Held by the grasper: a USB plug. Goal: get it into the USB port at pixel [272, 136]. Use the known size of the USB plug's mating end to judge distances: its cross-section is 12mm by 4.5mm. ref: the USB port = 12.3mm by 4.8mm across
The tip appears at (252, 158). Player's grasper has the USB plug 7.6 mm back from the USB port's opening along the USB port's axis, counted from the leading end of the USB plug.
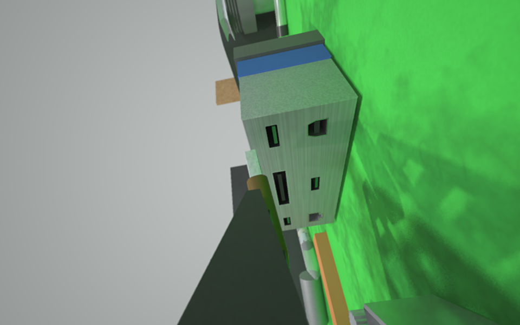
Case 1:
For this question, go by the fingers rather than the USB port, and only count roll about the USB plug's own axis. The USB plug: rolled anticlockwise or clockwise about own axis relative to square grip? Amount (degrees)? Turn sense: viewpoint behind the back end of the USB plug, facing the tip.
0 degrees
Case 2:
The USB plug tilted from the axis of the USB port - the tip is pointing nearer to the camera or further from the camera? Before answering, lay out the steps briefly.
Tip at (252, 158)
10 mm back along its center line: (257, 179)
If it were straight, that would be at (254, 177)
The difference has a component of 2.6 px further from the camera
At about 1.62 px/mm, that's 2.6 / 1.62 = 1.6 mm
Its back end leans asin(1.6 / 10) = 9° that way, so its tip points nearer to the camera
Answer: Nearer
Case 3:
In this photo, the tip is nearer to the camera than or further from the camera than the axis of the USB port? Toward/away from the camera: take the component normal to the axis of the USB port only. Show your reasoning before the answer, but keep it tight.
Tip at (252, 158), USB port at (272, 136)
Gap along the axis ≈ 7.6 mm
Pushed straight in, it lands at (251, 145)
Its miss has a component of 5.3 px further from the camera
Scale that way ≈ 1.74 px/mm
Offset = 5.3 / 1.74 = 3.0 mm
Answer: Further
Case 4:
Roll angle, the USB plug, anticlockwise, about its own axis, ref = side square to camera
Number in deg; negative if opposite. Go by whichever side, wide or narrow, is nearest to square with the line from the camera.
2
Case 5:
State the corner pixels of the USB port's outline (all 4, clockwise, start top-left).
(265, 126), (277, 124), (280, 146), (269, 148)
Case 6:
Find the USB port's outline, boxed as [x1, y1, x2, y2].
[265, 124, 280, 148]
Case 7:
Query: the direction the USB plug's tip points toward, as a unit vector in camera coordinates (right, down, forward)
[-0.22, -0.82, 0.53]
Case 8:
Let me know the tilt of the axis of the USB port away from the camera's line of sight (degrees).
43 degrees
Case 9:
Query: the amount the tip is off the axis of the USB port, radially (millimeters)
10.0 mm
